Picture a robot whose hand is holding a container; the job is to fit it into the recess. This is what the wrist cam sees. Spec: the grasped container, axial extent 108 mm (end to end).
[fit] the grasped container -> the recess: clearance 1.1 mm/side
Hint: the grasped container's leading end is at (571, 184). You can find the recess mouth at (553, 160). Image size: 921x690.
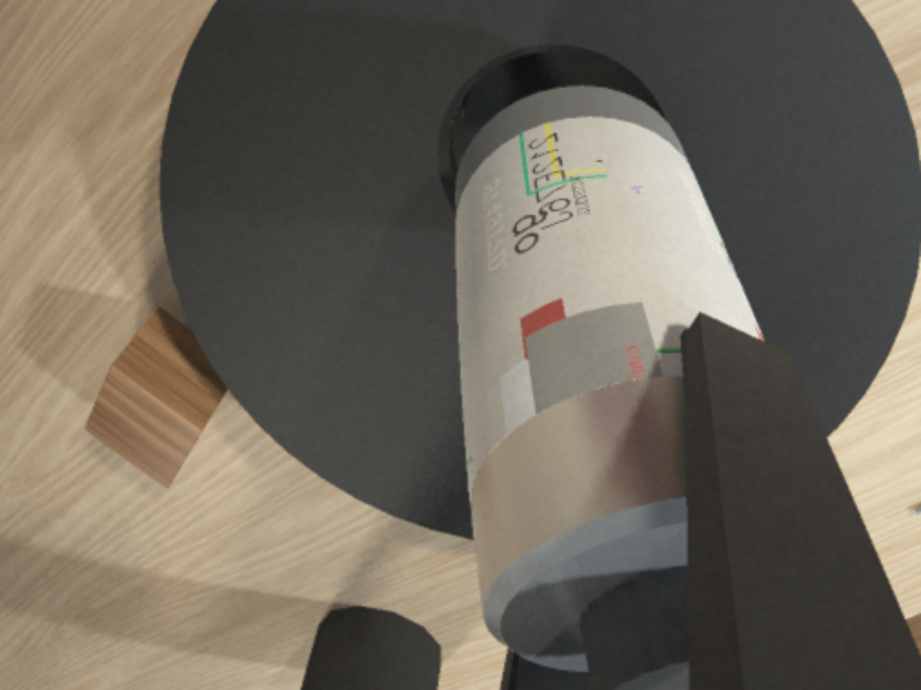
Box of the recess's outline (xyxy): [445, 53, 663, 258]
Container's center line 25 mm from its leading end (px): (587, 258)
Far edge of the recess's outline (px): (532, 256)
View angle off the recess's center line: 21 deg
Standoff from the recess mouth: 16.1 mm
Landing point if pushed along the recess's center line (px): (576, 158)

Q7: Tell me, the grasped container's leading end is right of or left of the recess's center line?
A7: Right

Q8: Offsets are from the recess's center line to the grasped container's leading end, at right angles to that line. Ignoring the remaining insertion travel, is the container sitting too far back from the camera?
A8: No.

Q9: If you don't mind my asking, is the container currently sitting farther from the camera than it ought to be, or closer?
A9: closer

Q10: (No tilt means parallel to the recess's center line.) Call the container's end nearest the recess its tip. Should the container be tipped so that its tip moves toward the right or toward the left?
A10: Its tip should move toward the right.

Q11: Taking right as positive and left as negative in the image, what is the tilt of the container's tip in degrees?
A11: -13°

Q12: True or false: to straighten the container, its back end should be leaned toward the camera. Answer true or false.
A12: true

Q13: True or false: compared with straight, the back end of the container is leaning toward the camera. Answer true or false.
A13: false
